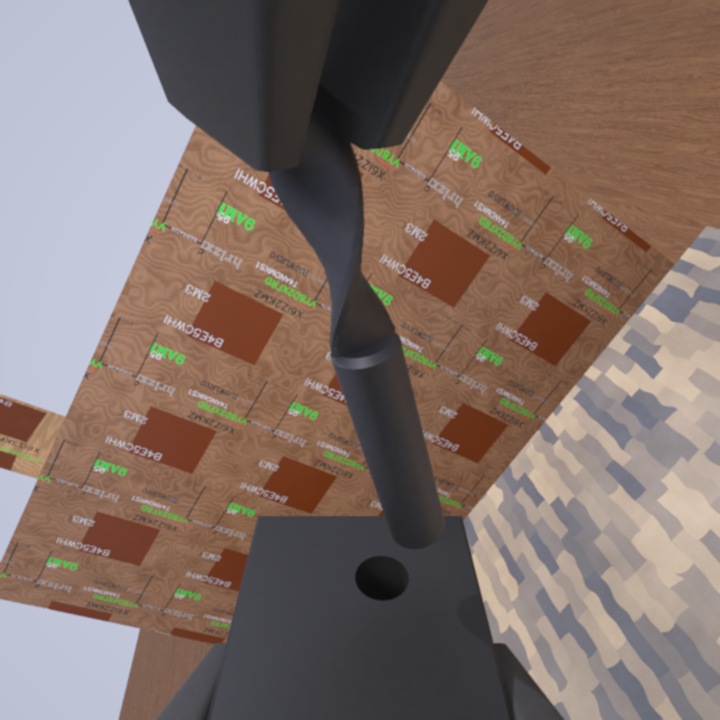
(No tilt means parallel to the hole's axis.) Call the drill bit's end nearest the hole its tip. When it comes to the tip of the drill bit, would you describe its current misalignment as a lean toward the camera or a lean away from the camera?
Away
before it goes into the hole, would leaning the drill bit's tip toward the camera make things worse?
no
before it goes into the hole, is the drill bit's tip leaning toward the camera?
no
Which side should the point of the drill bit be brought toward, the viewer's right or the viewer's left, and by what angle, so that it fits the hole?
The viewer's left, 13.3°
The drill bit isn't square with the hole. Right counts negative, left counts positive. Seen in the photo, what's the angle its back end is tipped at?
13.3°
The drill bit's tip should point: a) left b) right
a
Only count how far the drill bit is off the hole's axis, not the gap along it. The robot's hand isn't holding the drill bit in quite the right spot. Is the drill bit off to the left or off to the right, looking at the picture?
It's off to the right.
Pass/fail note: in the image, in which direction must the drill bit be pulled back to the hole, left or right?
Left
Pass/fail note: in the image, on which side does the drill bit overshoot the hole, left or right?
Right
